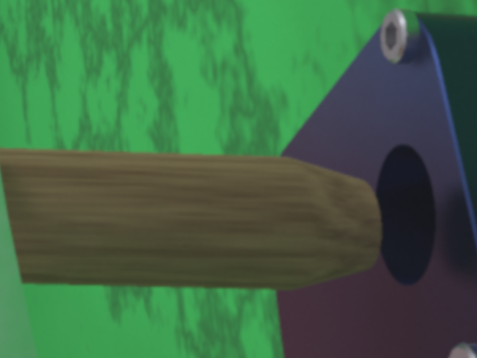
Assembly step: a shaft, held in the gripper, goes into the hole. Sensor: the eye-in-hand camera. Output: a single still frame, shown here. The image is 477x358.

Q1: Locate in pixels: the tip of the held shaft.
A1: [361, 224]
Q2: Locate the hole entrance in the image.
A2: [403, 214]
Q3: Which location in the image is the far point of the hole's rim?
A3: [374, 212]
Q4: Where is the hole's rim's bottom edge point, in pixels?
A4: [405, 285]
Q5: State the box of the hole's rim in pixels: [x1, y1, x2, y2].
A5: [374, 144, 435, 285]
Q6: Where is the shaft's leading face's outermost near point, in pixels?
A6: [381, 226]
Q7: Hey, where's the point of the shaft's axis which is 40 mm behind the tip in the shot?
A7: [31, 215]
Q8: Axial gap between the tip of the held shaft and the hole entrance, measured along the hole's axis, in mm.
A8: 5.9 mm
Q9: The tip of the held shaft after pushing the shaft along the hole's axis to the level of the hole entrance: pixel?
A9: [409, 227]
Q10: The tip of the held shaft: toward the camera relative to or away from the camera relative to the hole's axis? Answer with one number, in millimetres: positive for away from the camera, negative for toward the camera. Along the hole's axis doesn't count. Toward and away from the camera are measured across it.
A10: -1.6
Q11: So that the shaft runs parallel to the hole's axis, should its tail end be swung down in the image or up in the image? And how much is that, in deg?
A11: Up, 1.6°
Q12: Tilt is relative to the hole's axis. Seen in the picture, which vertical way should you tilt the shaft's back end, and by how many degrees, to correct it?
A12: Up, 1.6°
